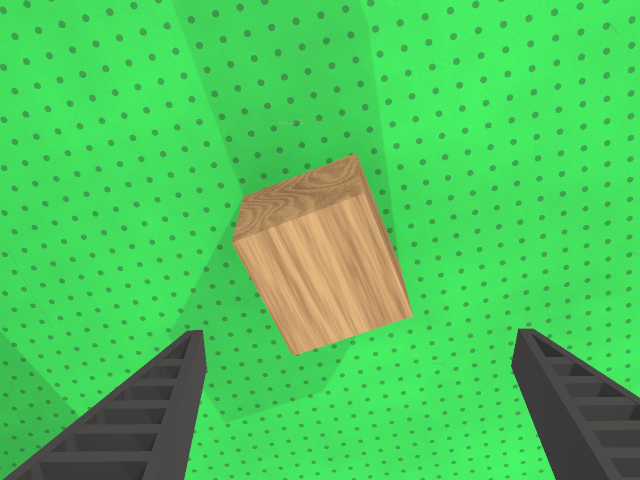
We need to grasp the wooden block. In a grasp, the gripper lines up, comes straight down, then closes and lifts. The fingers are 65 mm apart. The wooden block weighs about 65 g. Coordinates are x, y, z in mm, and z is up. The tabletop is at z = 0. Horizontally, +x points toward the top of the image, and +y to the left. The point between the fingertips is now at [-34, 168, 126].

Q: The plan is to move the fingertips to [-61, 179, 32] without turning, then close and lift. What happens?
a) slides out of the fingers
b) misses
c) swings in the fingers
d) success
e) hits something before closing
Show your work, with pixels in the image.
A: Open fingertips: [221, 246] and [397, 246]
Their height above the table: 32 mm
Way in: clear.
The fingers overlap it by 8 mm from their tips.
Width at the pads: 57 mm
Once gripped, the pads press on it about 20° from head-on.
Weight: about 65 g
Center of mass: [324, 253], 10 mm horizontally from the middle of where it's gripped
The pads can hold that.
Answer: d

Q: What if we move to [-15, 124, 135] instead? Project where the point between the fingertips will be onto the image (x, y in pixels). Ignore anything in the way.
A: [606, 296]

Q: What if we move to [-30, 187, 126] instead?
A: [266, 330]

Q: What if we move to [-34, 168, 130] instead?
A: [361, 361]

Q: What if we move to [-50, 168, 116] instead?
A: [355, 375]

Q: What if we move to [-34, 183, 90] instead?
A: [291, 263]

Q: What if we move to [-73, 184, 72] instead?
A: [294, 340]

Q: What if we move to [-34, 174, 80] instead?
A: [325, 244]

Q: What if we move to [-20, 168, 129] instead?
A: [363, 298]
